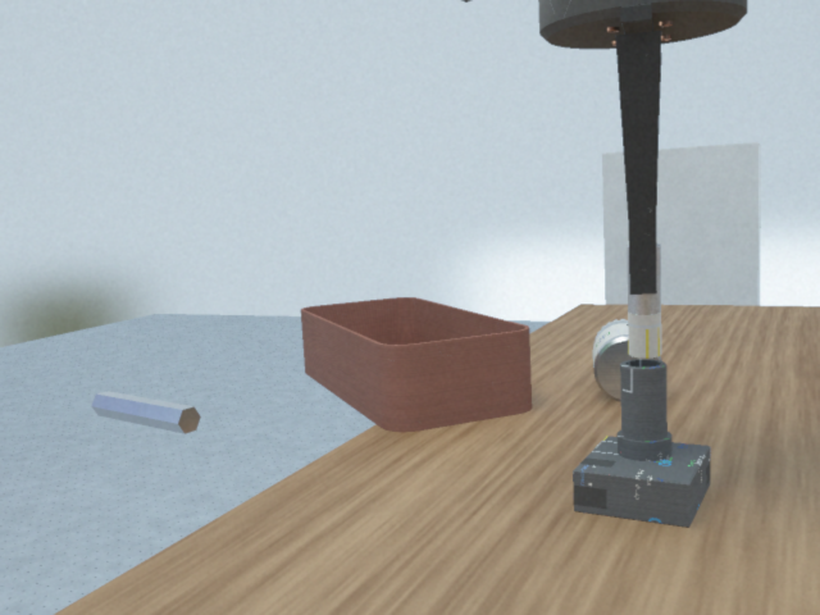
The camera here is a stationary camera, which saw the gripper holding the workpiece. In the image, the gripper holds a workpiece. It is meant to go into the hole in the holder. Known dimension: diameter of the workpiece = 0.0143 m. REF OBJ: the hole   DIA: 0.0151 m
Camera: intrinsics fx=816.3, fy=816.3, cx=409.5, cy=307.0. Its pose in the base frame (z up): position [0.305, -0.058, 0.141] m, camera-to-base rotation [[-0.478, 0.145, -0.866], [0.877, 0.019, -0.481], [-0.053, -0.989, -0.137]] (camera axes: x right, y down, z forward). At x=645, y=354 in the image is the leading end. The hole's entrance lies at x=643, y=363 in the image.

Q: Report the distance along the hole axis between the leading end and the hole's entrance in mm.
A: 3 mm
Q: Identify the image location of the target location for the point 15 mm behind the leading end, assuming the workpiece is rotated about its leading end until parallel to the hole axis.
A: x=644, y=321
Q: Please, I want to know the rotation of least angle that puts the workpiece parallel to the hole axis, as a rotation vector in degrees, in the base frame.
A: [2, -6, 0]
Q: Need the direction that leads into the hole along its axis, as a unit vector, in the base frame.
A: [0.00, 0.00, -1.00]
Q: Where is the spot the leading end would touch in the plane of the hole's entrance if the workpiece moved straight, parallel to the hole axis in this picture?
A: x=645, y=361
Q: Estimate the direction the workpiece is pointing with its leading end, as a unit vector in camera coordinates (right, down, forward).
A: [0.08, 0.97, 0.24]
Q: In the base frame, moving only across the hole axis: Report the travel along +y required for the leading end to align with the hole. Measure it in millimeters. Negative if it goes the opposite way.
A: 0
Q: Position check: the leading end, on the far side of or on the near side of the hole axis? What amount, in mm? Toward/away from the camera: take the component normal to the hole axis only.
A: Can't tell exactly from this view: somewhere between 1 mm to the near side and 11 mm to the far side. A closer look or another angle would help.
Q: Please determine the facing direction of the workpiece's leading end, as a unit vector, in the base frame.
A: [-0.10, -0.03, -0.99]
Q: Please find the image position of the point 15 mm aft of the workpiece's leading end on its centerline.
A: x=644, y=322
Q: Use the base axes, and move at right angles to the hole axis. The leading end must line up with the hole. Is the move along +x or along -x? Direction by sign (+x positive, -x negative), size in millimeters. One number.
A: 3
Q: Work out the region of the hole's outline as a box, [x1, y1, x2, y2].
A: [625, 360, 660, 367]
